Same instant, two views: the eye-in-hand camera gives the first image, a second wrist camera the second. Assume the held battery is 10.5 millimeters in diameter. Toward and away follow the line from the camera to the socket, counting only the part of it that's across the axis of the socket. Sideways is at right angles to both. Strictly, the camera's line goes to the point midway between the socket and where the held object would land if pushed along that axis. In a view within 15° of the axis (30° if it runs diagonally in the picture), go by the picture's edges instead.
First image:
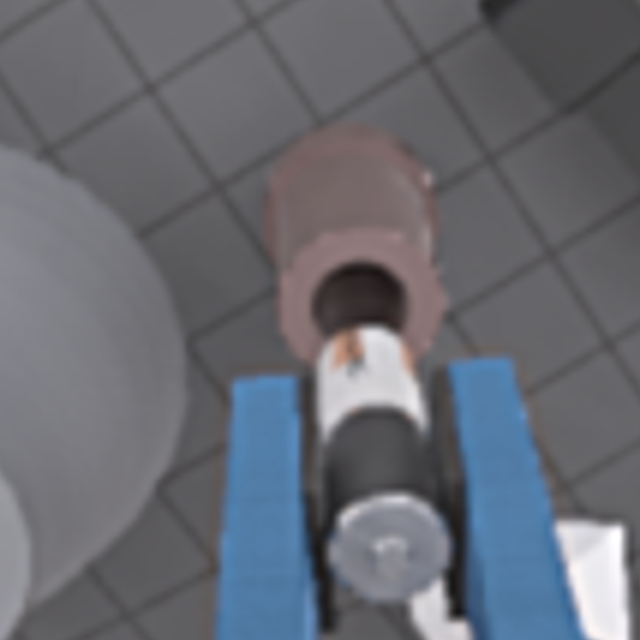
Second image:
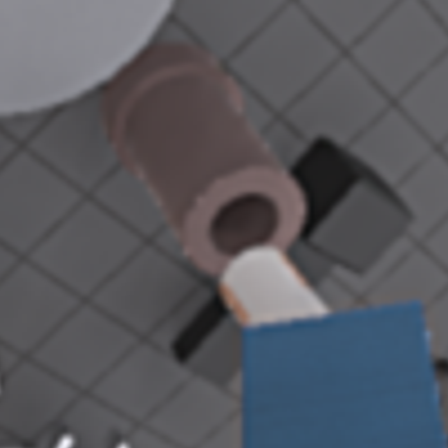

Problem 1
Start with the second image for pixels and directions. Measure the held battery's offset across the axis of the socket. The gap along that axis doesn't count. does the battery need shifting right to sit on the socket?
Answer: yes
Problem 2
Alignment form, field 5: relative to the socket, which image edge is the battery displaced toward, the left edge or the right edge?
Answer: Left edge
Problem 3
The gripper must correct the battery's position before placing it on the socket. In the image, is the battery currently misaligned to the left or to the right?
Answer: To the left
